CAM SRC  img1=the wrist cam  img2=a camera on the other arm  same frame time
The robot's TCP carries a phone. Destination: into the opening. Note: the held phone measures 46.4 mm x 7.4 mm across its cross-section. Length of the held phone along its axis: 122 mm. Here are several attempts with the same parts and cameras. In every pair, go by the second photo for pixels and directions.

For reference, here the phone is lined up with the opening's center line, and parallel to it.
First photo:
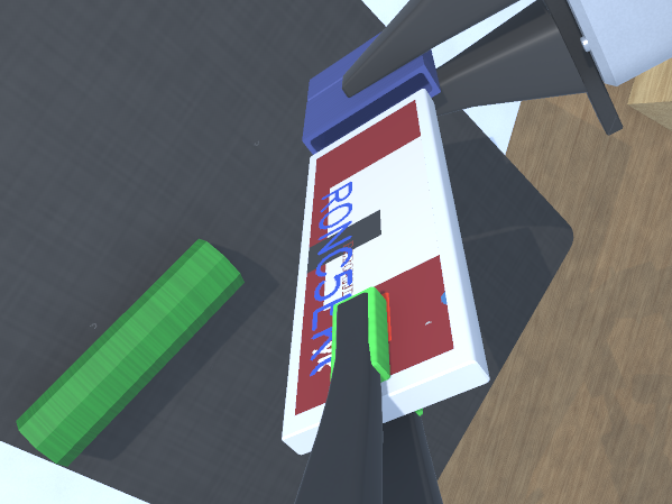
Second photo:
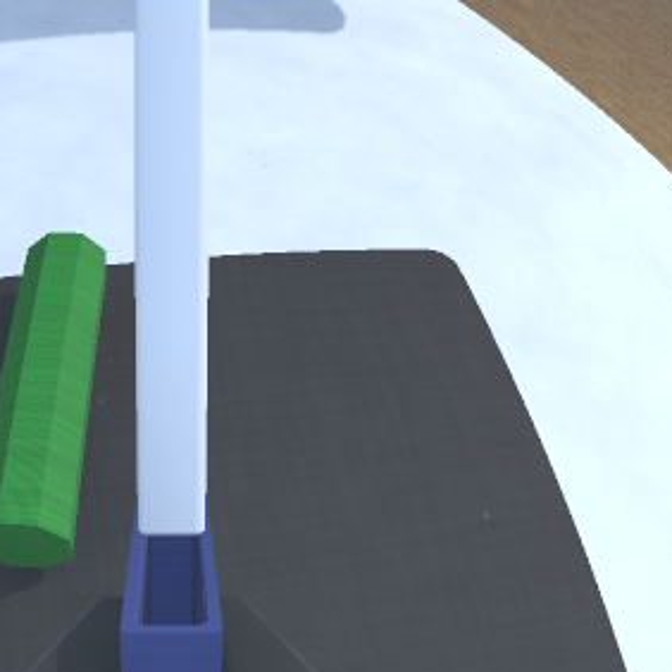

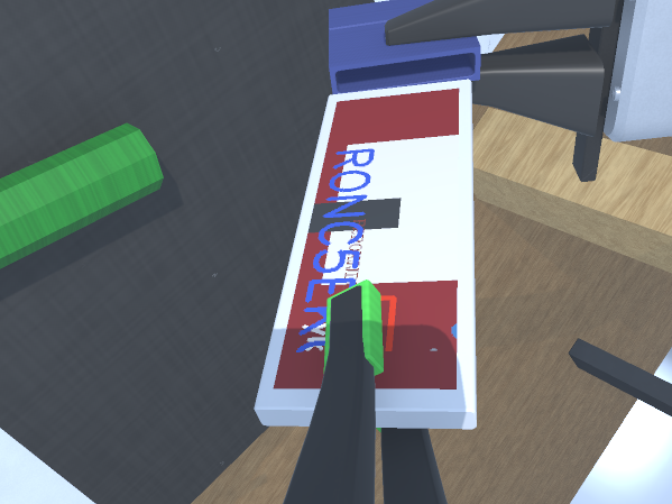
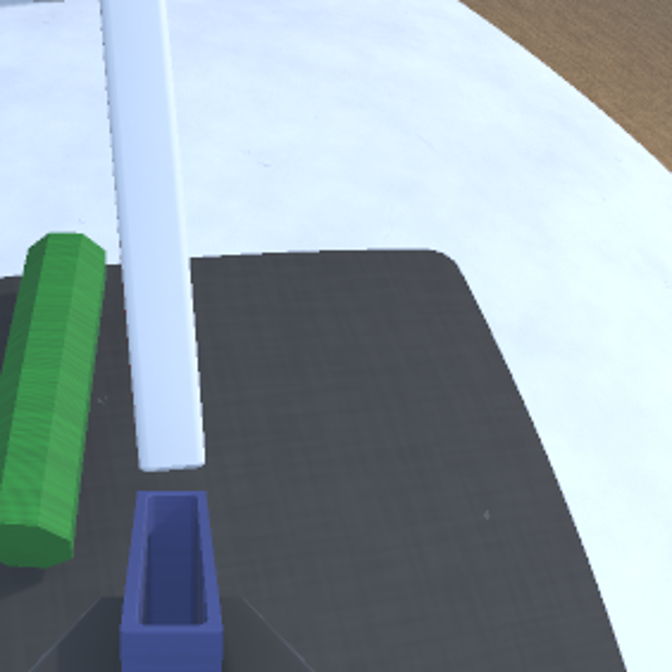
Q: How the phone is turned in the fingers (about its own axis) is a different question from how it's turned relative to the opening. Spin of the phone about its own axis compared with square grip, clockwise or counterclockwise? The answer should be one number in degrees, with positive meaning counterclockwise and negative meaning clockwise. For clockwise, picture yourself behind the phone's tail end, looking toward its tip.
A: -24
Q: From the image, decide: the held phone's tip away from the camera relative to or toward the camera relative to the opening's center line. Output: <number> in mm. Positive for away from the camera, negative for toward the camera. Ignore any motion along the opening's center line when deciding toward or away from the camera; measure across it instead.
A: 3.2
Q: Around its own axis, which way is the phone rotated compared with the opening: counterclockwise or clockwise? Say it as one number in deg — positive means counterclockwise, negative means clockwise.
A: 3
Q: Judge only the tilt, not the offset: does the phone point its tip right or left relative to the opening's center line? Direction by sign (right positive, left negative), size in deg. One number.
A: 5
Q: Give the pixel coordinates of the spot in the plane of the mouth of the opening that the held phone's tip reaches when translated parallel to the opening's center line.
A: (164, 538)

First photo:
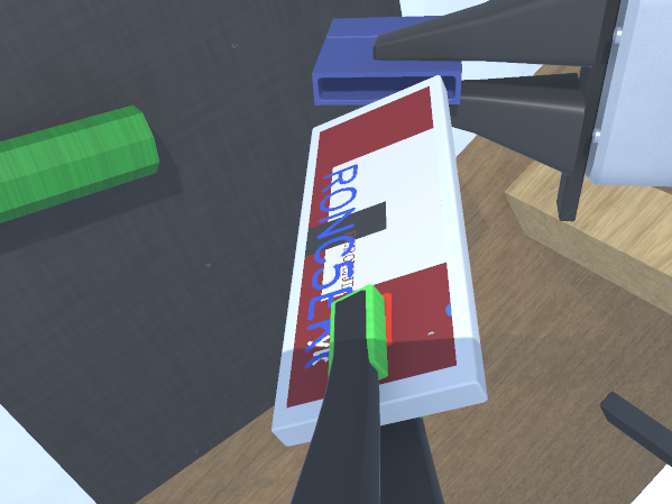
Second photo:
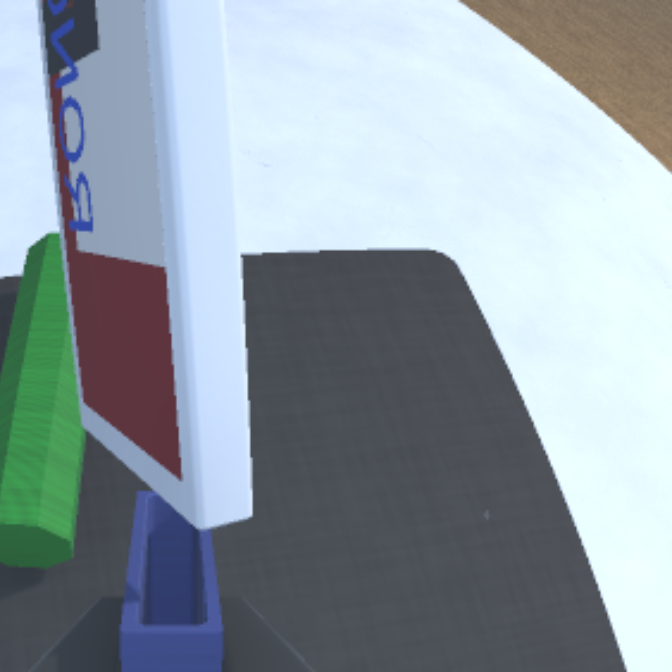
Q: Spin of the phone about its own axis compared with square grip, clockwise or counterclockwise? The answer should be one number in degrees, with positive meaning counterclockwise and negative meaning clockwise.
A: -8
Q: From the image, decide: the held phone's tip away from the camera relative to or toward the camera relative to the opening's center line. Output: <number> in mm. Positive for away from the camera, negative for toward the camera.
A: 1.9
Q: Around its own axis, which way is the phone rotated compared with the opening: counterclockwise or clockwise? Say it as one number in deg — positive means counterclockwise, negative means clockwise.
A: 23
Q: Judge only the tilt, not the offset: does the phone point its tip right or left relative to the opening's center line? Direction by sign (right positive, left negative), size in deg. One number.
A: 4
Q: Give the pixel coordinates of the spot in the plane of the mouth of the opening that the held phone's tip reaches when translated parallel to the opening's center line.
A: (154, 542)

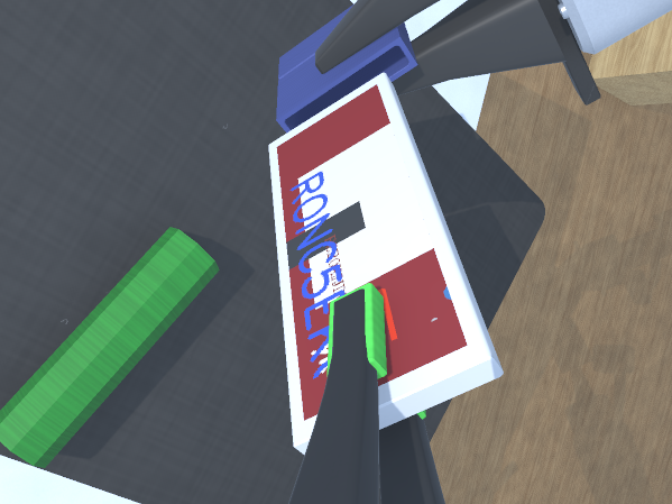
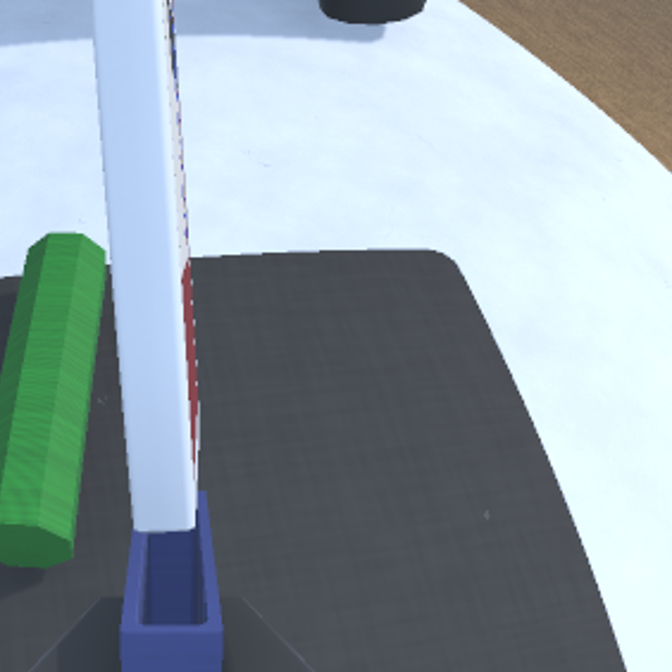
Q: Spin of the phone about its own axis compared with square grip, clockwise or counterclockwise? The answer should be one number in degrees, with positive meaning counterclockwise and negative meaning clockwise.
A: -2
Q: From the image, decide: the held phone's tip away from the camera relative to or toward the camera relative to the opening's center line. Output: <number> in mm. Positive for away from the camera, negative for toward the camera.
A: 6.7
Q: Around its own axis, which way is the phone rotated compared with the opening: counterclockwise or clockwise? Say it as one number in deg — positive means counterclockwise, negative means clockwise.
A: -3
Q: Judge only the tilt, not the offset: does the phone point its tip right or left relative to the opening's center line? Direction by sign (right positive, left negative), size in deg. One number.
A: 4
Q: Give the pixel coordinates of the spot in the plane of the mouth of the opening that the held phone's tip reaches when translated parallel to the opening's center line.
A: (172, 529)

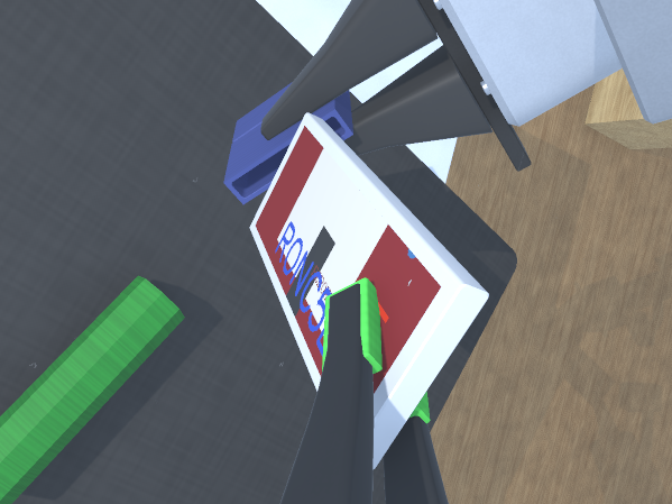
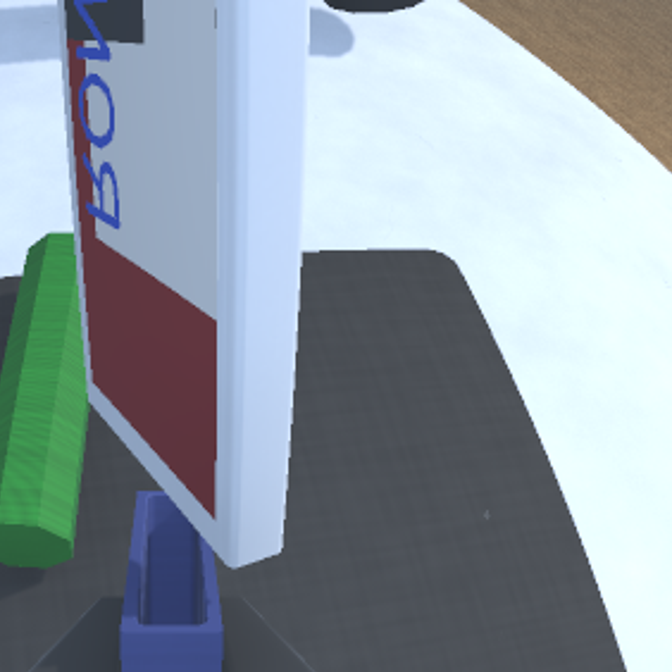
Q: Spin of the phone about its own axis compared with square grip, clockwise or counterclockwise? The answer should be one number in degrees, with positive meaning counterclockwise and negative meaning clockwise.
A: 26
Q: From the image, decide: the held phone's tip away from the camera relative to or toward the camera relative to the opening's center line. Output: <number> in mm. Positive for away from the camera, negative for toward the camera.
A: 0.1
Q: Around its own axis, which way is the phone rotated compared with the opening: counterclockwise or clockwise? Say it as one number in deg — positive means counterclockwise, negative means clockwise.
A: 26
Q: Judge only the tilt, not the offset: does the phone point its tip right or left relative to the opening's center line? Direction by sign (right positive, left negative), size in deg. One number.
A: 1
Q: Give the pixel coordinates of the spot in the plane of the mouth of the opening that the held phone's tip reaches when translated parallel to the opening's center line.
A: (171, 546)

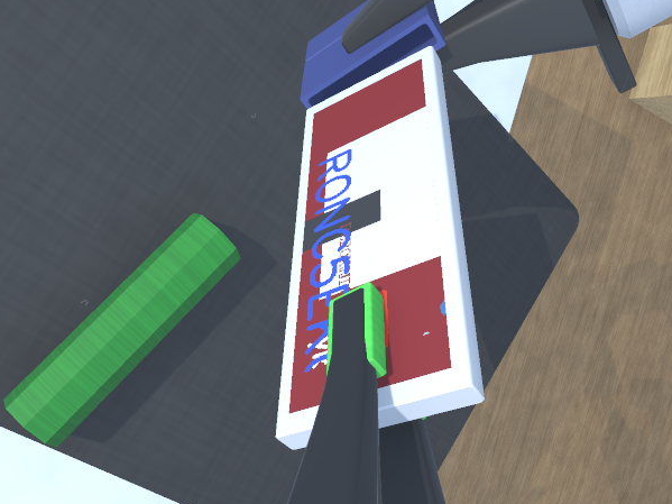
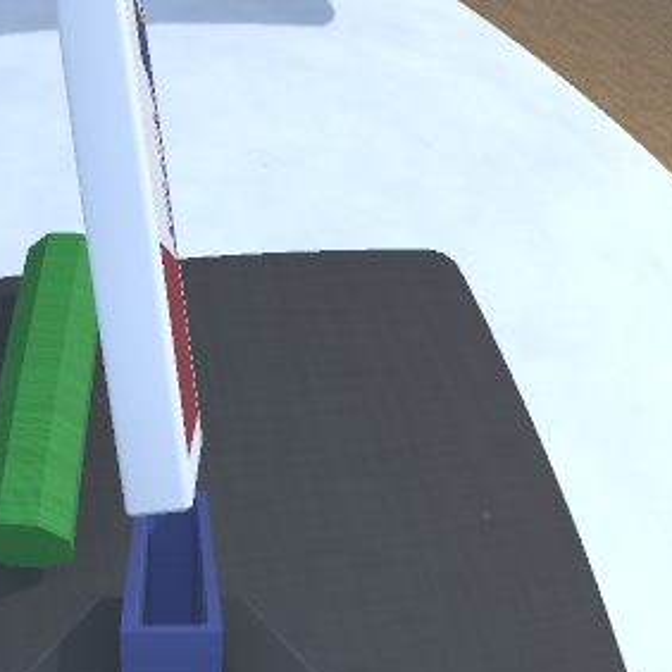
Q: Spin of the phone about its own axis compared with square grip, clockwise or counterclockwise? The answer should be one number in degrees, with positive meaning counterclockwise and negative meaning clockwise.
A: -3
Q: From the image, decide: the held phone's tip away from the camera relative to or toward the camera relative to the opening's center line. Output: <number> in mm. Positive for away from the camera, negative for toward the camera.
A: 0.0
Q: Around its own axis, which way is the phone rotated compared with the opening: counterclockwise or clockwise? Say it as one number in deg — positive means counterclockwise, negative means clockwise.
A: -3
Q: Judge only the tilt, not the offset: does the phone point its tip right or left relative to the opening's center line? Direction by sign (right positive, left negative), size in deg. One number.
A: 7
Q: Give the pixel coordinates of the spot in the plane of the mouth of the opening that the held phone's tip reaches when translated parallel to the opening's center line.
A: (171, 546)
